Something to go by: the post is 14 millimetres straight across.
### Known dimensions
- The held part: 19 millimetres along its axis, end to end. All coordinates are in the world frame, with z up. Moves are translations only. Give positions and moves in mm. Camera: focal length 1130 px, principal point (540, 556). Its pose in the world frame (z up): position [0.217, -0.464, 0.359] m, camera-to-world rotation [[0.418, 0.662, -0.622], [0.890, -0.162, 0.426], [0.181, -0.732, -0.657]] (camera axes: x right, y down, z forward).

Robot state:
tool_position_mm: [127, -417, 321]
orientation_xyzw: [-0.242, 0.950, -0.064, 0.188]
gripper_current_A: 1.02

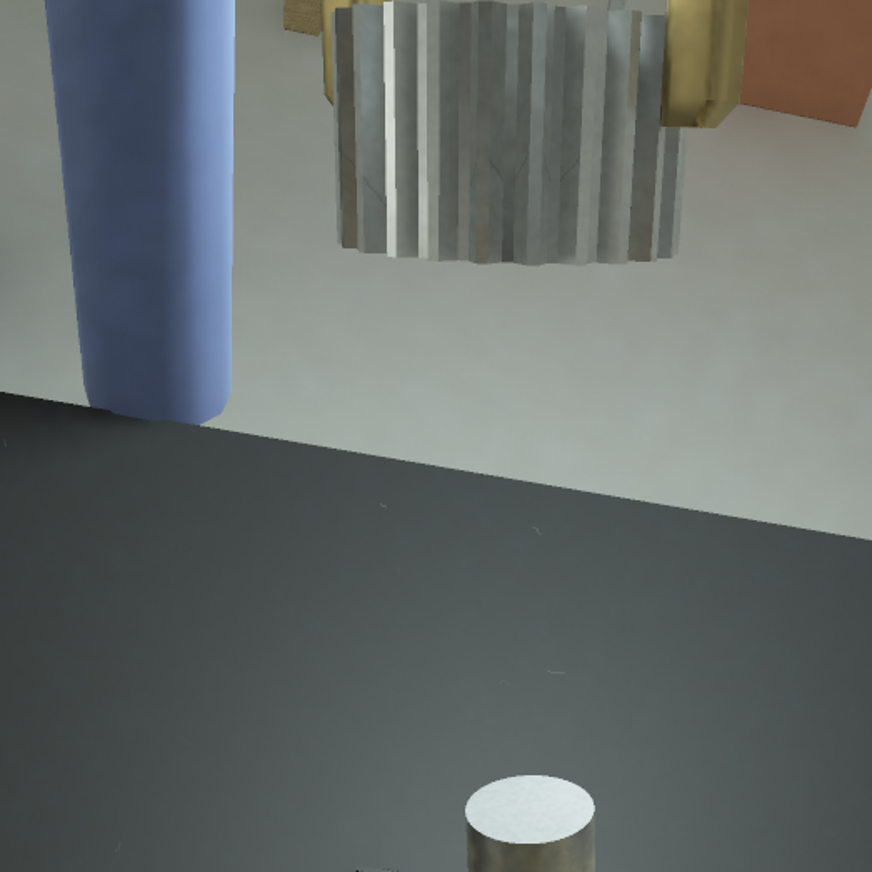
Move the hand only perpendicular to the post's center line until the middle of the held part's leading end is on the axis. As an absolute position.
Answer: [129, -417, 322]

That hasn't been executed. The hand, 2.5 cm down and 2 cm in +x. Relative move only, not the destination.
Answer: [20, 0, -25]
